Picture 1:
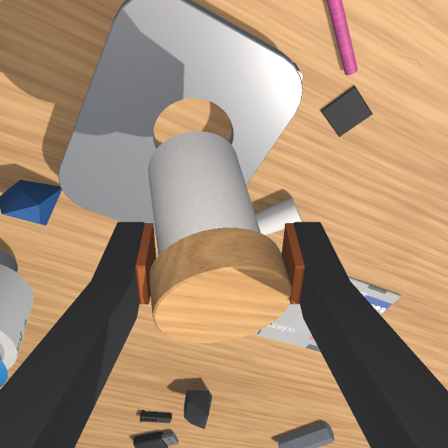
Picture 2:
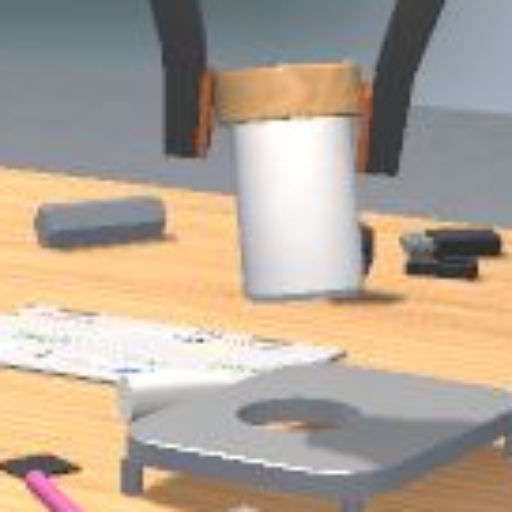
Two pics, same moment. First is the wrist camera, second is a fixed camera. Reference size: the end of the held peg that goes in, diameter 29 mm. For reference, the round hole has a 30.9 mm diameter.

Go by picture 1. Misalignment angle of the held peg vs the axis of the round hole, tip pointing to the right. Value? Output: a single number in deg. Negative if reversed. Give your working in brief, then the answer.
Tip at (192, 164)
50 mm back along its center line: (220, 293)
If it were straight, that would be at (199, 273)
The difference has a component of 19.8 px to the right
At about 4.0 px/mm, that's 19.8 / 4.0 = 5.0 mm
Its rear end leans asin(5.0 / 50) = 6° that way, so its tip points to the left
So: -6
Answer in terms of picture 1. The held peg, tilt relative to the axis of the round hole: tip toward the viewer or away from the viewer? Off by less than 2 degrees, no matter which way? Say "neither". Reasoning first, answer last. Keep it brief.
If it were straight, the held peg would be seen about 32° from end-on
It's seen about 42° from end-on
Its rear end leans 42 - 32 = 10° away from the viewer, so its tip points toward the viewer
So: Toward
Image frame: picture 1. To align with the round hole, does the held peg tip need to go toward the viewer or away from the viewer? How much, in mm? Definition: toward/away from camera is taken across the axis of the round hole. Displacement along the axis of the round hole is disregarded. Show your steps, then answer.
Picture 1: tip at (192, 164), round hole at (193, 136)
Picture 2: tip at (305, 298), round hole at (299, 414)
Let g be the gap along the axis, d the offset away from picture 1's camera, and s the offset to the right in picture 1
s ≈ -1.1 mm
In picture 1 it looks 8.6 mm out along the axis: 0.48 g + 0.88 d + 0.01 s = 8.6
In picture 2 it looks 27.5 mm out along the axis: 0.97 g + 0.26 d = 27.5
Solving: g = 30.1 mm, d = -6.7 mm
So: 6.7 mm away
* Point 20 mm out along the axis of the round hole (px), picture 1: (195, 164)
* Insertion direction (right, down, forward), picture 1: [-0.07, -0.66, 0.75]
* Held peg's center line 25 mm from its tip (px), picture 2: (296, 194)
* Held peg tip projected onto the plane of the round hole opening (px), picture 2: (303, 421)
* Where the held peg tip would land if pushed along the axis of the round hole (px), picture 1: (189, 121)
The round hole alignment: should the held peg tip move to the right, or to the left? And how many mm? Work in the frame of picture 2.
0.9 mm left
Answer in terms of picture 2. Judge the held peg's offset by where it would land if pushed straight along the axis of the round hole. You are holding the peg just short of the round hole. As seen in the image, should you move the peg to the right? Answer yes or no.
No
